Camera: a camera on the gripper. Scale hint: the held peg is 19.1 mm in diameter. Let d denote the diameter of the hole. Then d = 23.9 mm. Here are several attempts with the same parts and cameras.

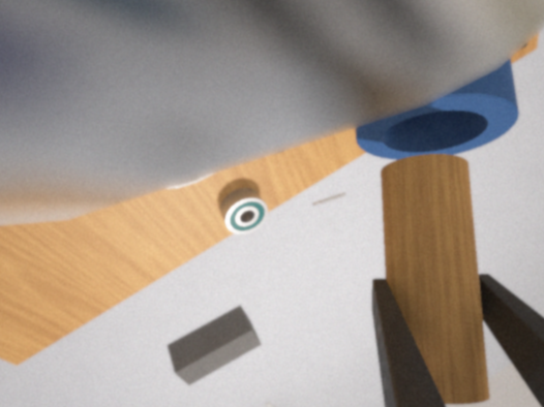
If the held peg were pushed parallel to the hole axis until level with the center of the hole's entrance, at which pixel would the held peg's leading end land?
(419, 129)

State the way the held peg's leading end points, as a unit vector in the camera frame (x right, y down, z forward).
[-0.01, -0.98, 0.20]

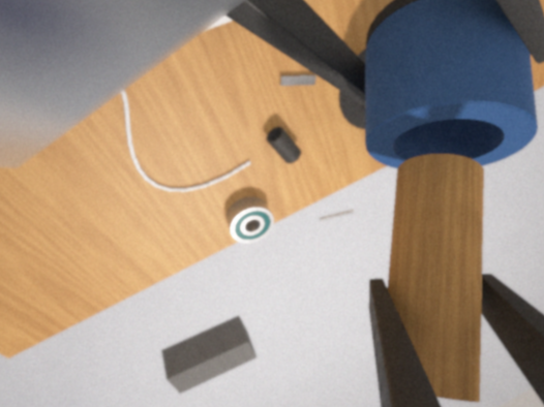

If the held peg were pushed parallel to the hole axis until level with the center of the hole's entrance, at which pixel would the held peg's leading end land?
(438, 149)

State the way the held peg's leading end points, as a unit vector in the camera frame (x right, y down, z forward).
[0.14, -0.95, 0.28]
